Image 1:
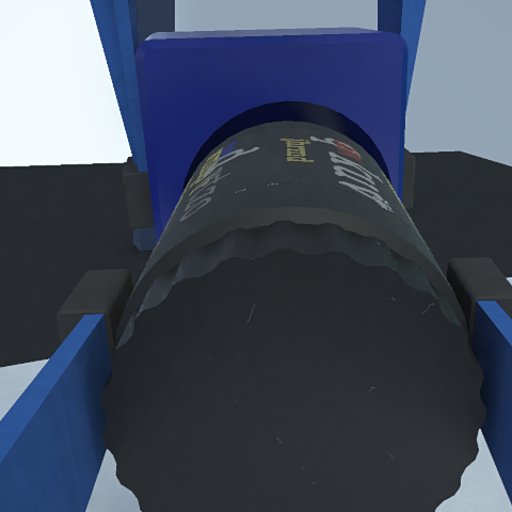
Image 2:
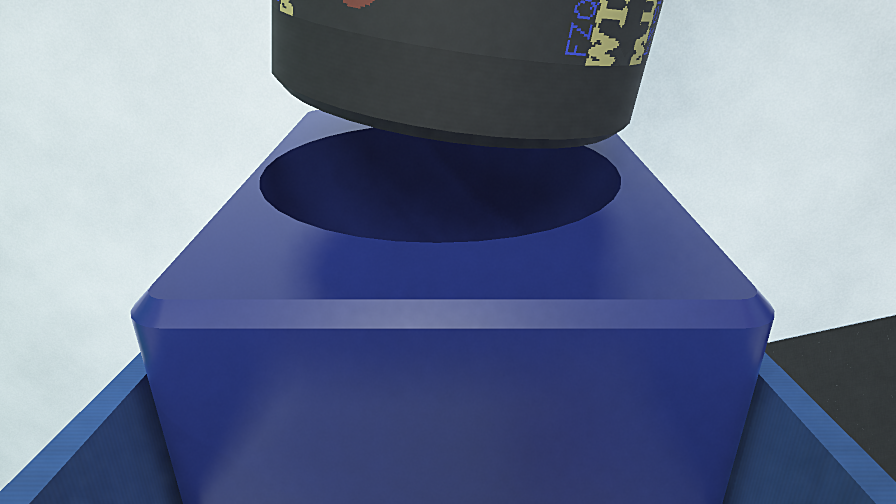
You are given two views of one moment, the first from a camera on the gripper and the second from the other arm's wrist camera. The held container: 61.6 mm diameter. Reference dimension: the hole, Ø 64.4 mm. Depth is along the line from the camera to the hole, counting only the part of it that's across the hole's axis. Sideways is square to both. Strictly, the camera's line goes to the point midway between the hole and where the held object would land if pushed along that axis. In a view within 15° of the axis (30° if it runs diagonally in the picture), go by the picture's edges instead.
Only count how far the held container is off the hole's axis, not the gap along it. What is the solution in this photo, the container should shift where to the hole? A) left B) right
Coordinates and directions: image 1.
B
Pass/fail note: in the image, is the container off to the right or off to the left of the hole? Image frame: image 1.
Off to the left
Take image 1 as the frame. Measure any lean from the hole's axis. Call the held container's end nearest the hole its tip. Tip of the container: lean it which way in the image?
Left
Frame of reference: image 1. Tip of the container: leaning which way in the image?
Right
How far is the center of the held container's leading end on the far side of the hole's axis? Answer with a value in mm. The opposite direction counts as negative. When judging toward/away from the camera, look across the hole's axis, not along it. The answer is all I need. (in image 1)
0.7
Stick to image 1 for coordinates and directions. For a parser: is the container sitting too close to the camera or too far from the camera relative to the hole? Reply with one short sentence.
It is too far from the camera.
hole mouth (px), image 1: x=289, y=210
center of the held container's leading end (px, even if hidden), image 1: x=289, y=229
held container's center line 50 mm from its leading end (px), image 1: x=291, y=306
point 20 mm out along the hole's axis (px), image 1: x=300, y=231
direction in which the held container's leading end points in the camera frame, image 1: [-0.04, -0.39, 0.92]
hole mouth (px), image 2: x=441, y=167
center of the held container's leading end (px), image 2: x=452, y=96
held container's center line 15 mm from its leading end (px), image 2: x=464, y=6
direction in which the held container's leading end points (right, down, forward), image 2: [-0.14, 0.89, 0.44]
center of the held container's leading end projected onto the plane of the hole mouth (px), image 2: x=452, y=164
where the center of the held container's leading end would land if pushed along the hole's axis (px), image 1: x=283, y=215
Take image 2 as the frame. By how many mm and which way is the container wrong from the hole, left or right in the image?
2.1 mm right
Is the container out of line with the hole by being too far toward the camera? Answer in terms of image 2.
No
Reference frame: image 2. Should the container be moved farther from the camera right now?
No
